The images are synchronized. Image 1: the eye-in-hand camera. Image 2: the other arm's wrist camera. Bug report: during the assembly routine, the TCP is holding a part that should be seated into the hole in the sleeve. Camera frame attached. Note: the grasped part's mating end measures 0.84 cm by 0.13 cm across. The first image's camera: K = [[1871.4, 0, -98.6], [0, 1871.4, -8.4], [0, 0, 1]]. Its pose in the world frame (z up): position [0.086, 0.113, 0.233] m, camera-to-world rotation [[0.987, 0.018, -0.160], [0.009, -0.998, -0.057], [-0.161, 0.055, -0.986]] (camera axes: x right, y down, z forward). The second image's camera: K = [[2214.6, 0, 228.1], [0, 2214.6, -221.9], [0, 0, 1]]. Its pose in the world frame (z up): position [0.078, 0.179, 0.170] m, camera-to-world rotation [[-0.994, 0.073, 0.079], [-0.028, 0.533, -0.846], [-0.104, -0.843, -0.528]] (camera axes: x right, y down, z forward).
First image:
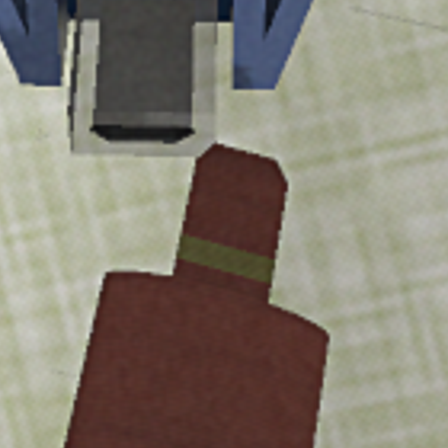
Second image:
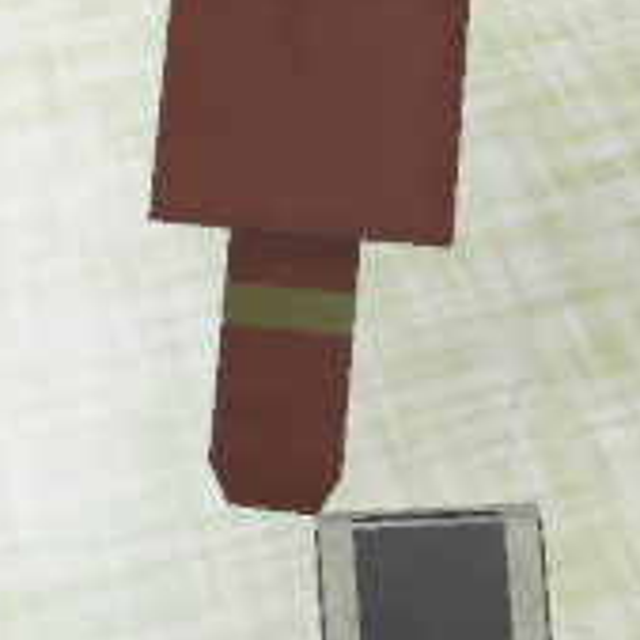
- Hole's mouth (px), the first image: [141, 134]
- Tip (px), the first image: [244, 153]
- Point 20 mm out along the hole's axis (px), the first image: [133, 316]
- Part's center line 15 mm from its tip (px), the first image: [218, 293]
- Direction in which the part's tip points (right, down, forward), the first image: [0.26, -0.74, 0.62]
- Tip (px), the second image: [273, 510]
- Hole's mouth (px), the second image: [427, 515]
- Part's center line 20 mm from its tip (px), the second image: [302, 174]
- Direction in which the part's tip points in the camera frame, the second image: [-0.09, 0.97, -0.22]
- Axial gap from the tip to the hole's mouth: 0 mm
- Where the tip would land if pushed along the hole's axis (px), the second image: [274, 518]
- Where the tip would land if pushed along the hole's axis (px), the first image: [244, 149]

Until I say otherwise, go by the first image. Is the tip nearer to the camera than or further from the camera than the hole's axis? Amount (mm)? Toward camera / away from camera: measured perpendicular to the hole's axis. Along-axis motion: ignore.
2 mm further

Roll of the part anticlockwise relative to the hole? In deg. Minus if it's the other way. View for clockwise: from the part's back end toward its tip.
-12.8

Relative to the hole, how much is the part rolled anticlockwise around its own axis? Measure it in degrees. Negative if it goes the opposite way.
-12.8

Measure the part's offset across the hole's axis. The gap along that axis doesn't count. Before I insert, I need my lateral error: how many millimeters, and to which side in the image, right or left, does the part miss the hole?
9 mm, right

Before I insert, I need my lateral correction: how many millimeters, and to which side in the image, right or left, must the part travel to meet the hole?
9 mm, left

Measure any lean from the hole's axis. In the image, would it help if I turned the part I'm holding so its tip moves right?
No

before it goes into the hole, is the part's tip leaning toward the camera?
yes

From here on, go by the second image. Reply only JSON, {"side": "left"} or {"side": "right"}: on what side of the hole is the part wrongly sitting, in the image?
{"side": "left"}

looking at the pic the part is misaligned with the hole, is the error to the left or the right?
to the left
